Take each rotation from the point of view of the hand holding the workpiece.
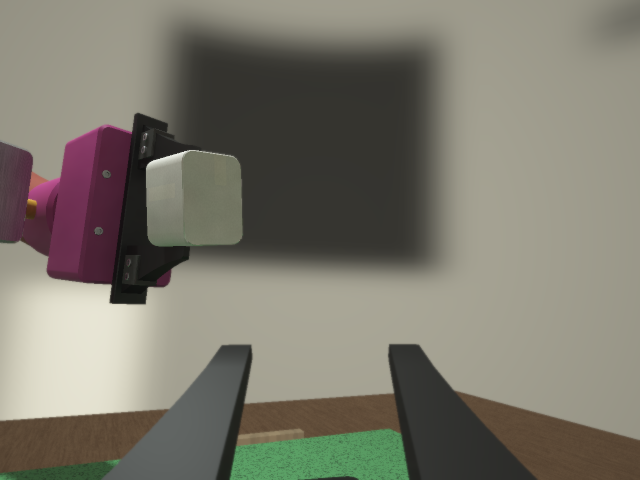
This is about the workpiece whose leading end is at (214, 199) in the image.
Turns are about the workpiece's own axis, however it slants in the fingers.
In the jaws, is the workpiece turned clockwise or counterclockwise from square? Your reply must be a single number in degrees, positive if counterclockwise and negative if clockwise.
-9

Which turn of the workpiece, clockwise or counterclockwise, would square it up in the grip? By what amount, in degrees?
9° counterclockwise
